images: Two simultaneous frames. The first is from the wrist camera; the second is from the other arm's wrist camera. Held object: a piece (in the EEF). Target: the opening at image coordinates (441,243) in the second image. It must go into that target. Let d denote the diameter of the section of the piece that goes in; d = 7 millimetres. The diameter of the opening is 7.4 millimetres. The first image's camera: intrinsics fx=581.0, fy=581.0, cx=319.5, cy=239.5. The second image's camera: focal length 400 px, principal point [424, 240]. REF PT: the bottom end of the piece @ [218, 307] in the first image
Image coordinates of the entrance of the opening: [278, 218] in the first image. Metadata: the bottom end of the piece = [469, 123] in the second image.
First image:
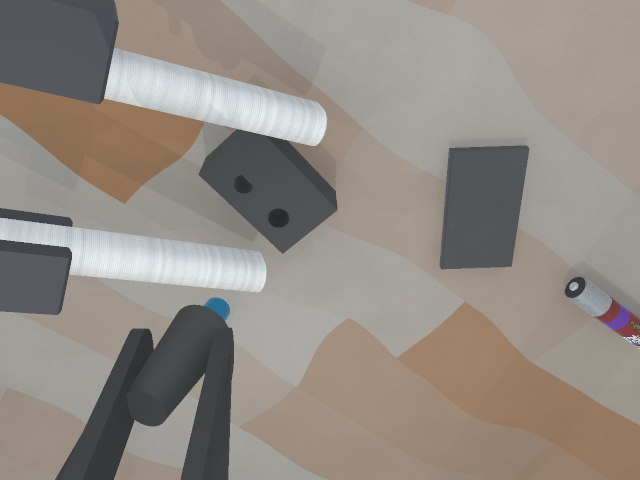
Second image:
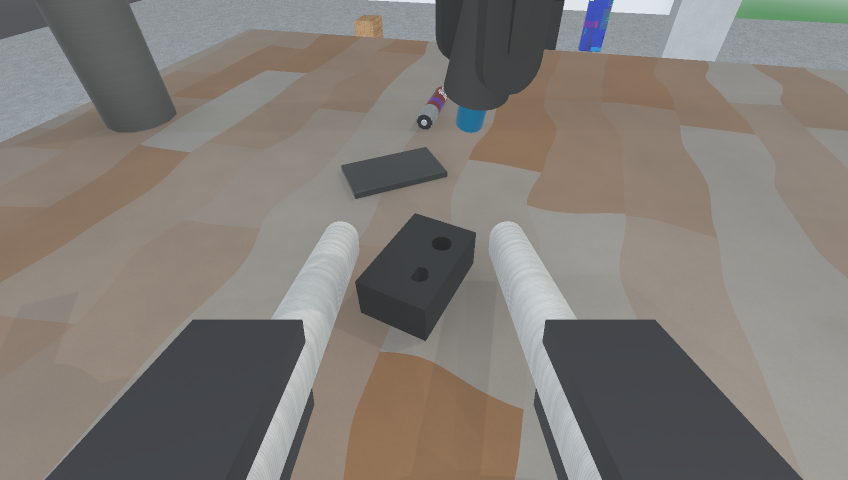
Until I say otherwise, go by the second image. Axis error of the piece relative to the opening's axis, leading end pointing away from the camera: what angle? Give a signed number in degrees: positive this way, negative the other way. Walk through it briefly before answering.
Leading end at [469, 123]
10 mm back along its center line: [476, 89]
If it were straight, that would be at [471, 83]
The difference has a component of 4.1 px toward the camera
At about 1.65 px/mm, that's 4.1 / 1.65 = 2.5 mm
Its rear end leans asin(2.5 / 10) = 14° that way, so its leading end points away from the camera
=> 14
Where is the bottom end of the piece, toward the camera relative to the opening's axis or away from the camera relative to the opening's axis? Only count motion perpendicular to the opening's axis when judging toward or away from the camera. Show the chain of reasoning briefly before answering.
The second image: leading end at [469, 123], opening at [441, 243]
The first image: leading end at [218, 307], opening at [278, 218]
Let g be the gap along the axis, d the offset away from the second image's camera, and s the offset to the right in the second image
s ≈ 6.6 mm
In the second image it looks 30.2 mm out along the axis: 0.74 g + 0.67 d - 0.02 s = 30.2
In the first image it looks -13.6 mm across the axis (right is positive): 0.95 d - 0.31 s = -13.6
Solving: g = 52.0 mm, d = -12.2 mm
=> toward
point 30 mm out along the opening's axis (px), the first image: [274, 262]
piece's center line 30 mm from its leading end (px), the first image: [164, 382]
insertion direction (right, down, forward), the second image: [0.02, 0.74, 0.67]
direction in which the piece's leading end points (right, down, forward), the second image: [-0.07, 0.55, 0.84]
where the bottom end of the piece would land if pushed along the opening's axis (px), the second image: [459, 268]
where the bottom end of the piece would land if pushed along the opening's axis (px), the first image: [238, 220]
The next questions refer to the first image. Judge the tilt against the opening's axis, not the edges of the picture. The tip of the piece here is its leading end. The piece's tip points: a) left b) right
b
